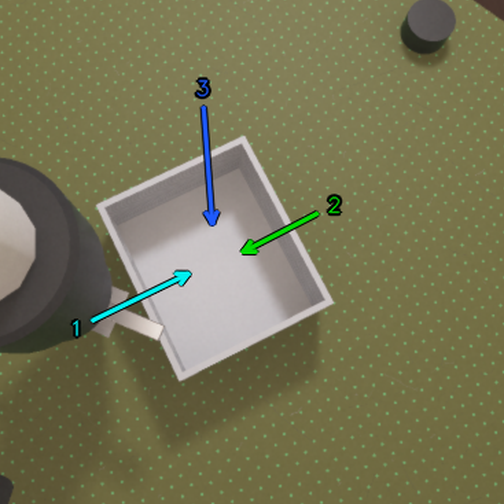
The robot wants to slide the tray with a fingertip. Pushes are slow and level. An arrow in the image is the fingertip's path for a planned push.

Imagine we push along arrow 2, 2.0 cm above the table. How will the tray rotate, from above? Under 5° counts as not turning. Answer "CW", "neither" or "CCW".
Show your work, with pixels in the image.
The push goes from (316, 213) to (243, 251).
In the image, it goes mostly left.
The center of mass is at (213, 262).
The push's line passes through the center of mass.
Pushing left, through the center of mass, slides it with almost no turn.
Answer: neither
